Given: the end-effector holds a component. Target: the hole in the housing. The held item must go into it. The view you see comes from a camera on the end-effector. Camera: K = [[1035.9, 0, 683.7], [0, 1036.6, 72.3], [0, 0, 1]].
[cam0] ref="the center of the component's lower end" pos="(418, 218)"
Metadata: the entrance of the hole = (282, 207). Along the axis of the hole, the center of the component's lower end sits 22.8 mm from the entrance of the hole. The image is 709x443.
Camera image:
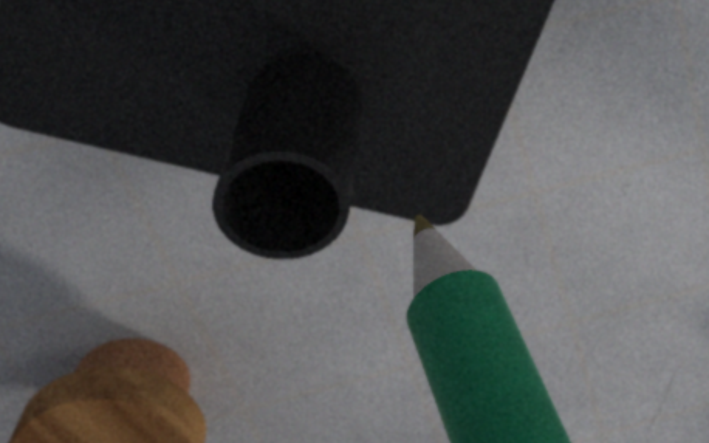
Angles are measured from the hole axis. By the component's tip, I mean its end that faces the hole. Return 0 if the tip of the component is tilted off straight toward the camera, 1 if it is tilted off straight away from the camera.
0

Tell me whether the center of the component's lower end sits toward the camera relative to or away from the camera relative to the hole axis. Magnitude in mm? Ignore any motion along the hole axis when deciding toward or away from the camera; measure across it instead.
Toward, 15.8 mm

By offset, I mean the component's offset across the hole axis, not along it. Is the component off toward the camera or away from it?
toward

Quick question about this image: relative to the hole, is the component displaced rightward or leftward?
It's displaced rightward.

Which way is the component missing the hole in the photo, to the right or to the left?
It's missing it to the right.

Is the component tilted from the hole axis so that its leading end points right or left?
Left

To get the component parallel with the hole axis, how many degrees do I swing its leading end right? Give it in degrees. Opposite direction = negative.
17
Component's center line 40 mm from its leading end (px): (501, 421)
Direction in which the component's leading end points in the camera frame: [-0.45, -0.56, 0.70]
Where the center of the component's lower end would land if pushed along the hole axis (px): (420, 143)
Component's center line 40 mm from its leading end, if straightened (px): (413, 406)
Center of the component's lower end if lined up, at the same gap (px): (262, 289)
